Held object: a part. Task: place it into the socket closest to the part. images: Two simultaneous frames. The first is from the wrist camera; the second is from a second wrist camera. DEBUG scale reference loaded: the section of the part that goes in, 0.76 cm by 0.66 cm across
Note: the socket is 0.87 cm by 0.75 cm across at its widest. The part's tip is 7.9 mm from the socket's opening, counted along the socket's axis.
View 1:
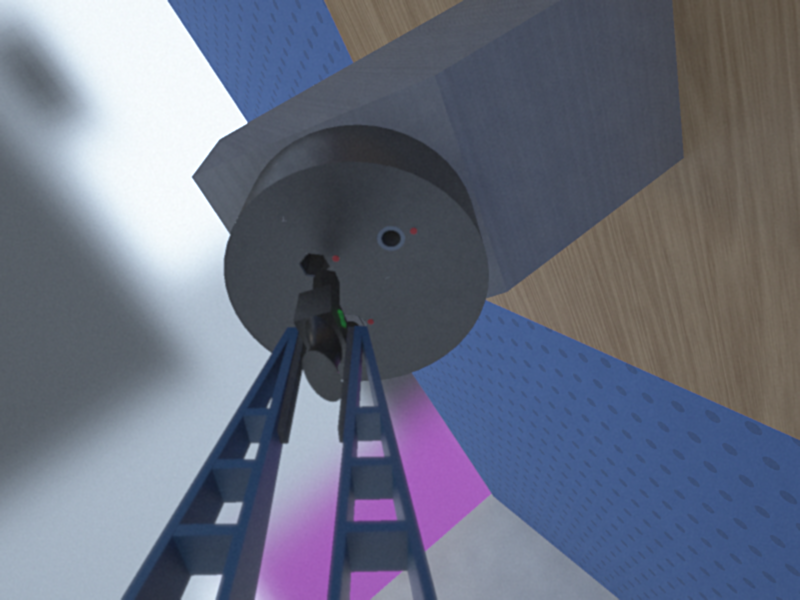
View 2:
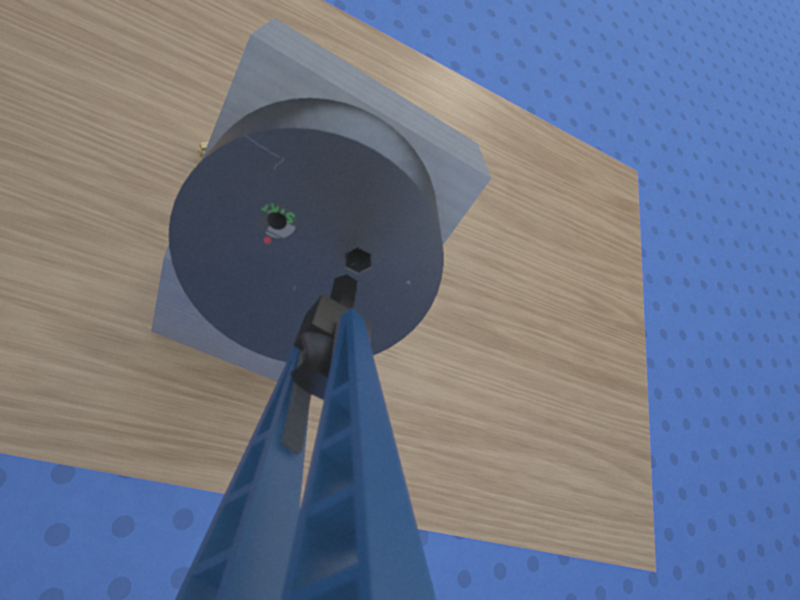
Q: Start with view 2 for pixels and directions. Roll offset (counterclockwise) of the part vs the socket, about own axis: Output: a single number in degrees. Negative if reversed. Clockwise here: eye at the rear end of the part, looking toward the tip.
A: -6

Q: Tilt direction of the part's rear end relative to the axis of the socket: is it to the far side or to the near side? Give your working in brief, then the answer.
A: If it were straight, the part would be seen about 33° from end-on
It's seen about 37° from end-on
Its rear end leans 37 - 33 = 4° to the far side, so its tip points to the near side
Answer: far side

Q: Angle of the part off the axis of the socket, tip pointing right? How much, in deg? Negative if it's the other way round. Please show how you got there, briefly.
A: Tip at (345, 284)
30 mm back along its center line: (329, 357)
If it were straight, that would be at (336, 352)
The difference has a component of 5.6 px left
At about 4.18 px/mm, that's 5.6 / 4.18 = 1.3 mm
Its rear end leans asin(1.3 / 30) = 2° that way, so its tip points right
Answer: 2

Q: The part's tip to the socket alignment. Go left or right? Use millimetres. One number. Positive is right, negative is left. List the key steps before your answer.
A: Tip at (345, 284), socket at (357, 261)
Gap along the axis ≈ 7.9 mm
Pushed straight in, it lands at (347, 269)
Its miss has a component of 8.7 px left
Scale that way ≈ 3.38 px/mm
Offset = 8.7 / 3.38 = 2.6 mm
Answer: 2.6

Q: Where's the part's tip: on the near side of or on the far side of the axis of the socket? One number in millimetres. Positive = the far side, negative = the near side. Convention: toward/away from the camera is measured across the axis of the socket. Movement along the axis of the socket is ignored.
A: 3.4

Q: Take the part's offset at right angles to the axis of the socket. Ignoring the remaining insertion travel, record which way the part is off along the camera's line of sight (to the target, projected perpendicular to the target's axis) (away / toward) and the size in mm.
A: Away, 3.4 mm
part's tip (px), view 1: (326, 279)
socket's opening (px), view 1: (314, 265)
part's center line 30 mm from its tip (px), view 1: (324, 348)
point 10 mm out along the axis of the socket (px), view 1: (310, 284)
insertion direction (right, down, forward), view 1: [-0.02, -0.59, 0.80]
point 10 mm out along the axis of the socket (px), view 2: (355, 279)
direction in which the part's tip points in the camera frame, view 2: [0.05, -0.62, 0.79]
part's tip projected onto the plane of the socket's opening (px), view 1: (329, 264)

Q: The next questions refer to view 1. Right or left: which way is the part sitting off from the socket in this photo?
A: right
